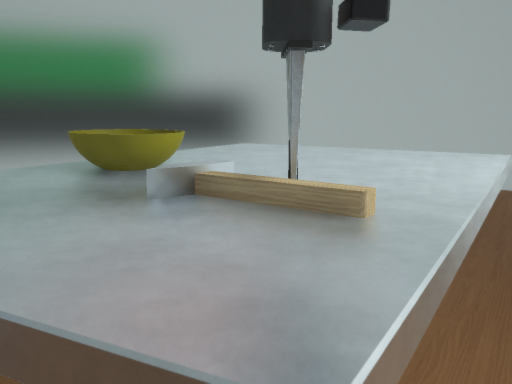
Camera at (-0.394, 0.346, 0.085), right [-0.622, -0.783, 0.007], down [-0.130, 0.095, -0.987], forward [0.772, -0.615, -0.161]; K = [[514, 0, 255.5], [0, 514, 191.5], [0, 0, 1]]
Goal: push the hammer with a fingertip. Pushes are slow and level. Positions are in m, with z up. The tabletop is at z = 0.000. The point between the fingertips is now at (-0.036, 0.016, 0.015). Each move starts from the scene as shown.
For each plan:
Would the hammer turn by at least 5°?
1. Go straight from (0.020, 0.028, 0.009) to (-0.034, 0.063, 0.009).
Yes
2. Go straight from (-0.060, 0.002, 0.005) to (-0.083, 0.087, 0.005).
Yes
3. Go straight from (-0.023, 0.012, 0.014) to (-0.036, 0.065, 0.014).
Yes
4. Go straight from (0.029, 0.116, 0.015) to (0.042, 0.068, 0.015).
No
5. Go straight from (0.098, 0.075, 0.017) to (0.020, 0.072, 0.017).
Yes
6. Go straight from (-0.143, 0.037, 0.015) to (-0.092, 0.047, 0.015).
No
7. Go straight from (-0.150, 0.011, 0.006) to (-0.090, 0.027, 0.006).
No
